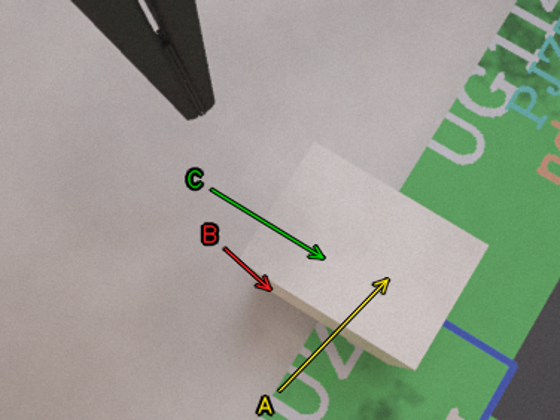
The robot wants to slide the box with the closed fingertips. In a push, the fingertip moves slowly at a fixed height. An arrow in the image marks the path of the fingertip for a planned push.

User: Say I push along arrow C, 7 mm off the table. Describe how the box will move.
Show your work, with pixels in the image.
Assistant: The push goes from (211, 189) to (322, 257).
In the image, it goes mostly right.
The center of mass is at (355, 265). Projected to the push's height, it's at (351, 273).
The push's line passes through the center of mass.
Pushing right, through the center of mass, slides it with almost no turn.
Answer: It slides along with almost no turn.
